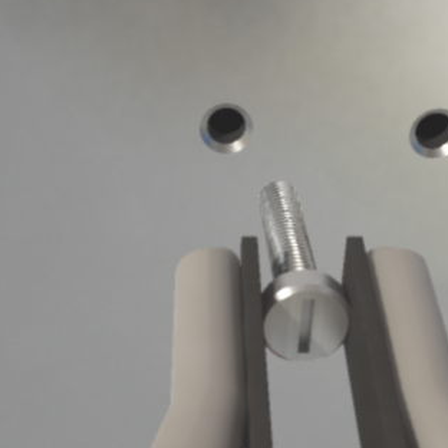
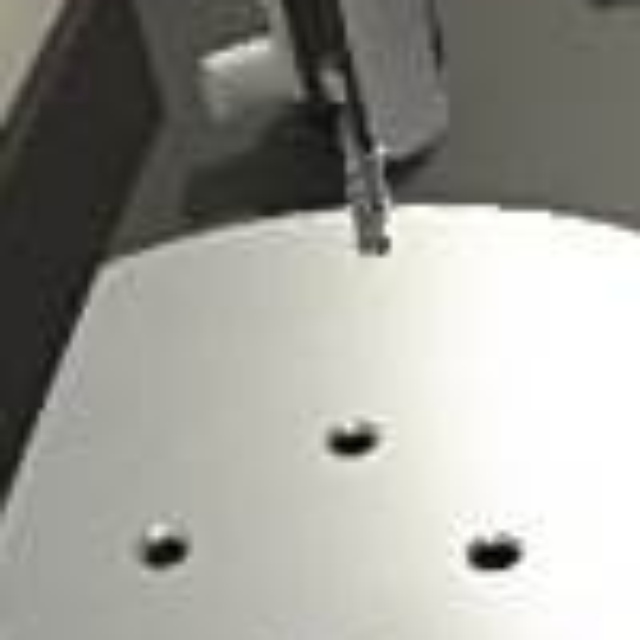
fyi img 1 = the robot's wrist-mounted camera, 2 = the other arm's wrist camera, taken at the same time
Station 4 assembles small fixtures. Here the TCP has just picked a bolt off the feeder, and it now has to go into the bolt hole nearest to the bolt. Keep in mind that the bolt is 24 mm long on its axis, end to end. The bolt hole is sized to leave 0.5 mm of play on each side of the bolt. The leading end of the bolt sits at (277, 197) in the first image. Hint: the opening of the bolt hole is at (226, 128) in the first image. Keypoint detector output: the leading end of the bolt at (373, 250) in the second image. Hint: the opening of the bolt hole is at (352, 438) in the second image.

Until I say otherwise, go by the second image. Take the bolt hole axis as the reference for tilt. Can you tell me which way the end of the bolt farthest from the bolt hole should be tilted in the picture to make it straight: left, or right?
Left
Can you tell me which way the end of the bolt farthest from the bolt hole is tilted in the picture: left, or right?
Right
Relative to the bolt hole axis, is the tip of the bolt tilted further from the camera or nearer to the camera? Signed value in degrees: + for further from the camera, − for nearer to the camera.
1
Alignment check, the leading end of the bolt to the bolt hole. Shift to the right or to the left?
Left
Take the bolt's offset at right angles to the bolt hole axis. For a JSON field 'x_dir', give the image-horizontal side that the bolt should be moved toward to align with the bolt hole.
left
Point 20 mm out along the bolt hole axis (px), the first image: (229, 203)
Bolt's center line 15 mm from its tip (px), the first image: (294, 272)
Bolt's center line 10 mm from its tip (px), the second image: (365, 172)
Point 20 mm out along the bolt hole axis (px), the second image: (327, 299)
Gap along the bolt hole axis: 26.7 mm
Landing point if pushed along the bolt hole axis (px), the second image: (404, 440)
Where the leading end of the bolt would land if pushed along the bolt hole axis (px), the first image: (264, 97)
